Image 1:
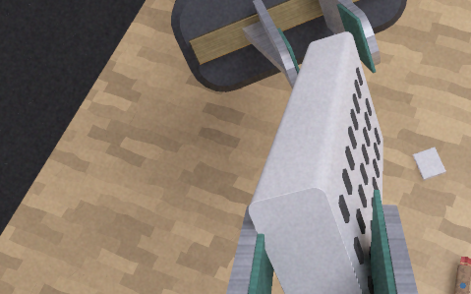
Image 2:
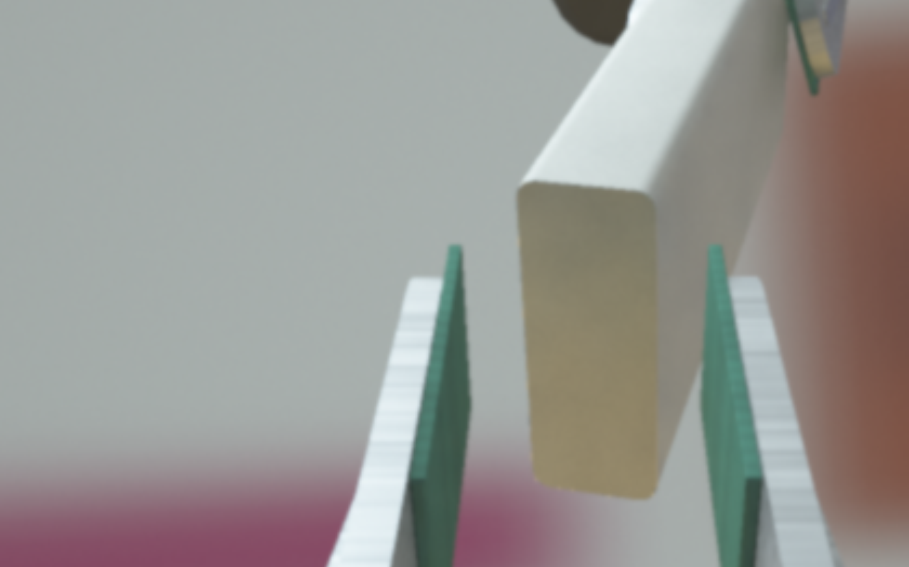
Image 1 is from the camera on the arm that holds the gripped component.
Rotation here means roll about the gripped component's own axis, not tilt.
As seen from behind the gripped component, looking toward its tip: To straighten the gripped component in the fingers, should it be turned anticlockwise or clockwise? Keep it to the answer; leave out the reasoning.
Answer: clockwise
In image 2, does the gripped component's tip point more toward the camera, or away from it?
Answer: toward
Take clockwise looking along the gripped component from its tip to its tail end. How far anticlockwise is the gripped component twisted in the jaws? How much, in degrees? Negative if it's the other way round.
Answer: -18.1
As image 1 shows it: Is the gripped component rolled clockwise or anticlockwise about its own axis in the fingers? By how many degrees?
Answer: 18.1° anticlockwise
